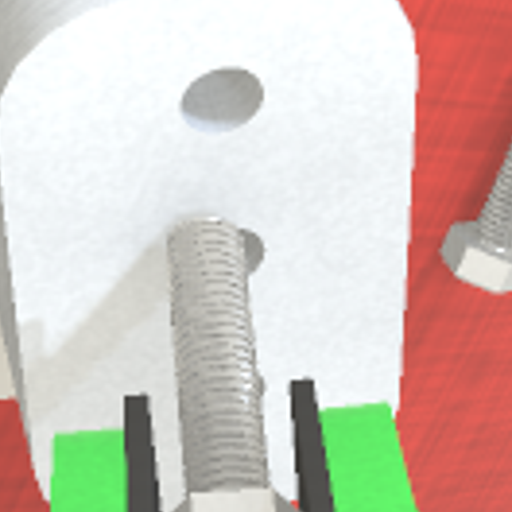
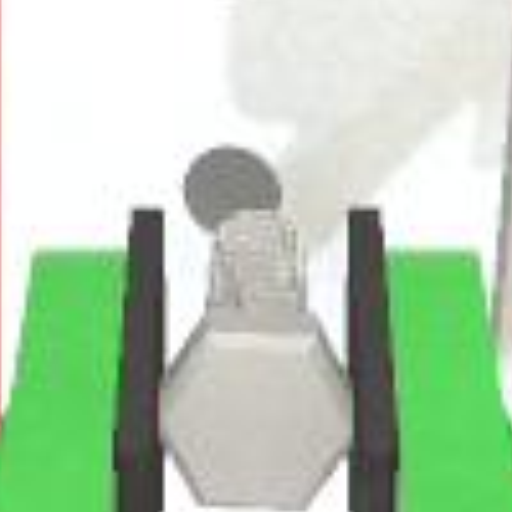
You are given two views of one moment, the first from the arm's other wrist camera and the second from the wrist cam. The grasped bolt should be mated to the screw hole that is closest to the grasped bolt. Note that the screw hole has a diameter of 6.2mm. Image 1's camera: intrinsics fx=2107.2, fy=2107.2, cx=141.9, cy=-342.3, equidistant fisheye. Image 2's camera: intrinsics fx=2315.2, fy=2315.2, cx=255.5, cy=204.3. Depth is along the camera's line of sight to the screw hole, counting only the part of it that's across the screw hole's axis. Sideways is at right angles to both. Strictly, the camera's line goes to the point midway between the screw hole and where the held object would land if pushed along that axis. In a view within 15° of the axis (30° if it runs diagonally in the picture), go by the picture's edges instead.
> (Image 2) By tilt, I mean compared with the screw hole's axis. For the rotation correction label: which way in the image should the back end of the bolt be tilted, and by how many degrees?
Left, 7°
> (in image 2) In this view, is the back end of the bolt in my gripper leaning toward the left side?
No
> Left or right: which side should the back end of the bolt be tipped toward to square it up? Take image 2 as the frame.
Left
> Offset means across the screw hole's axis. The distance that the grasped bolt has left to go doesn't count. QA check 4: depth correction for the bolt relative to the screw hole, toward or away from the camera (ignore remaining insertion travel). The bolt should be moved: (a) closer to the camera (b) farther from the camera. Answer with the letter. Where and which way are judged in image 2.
a
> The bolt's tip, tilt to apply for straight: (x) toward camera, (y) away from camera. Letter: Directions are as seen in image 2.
x
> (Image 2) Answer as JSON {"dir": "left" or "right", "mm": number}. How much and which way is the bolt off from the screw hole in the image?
{"dir": "right", "mm": 3.0}
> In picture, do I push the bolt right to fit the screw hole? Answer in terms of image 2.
No
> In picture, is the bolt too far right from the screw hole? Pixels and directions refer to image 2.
Yes
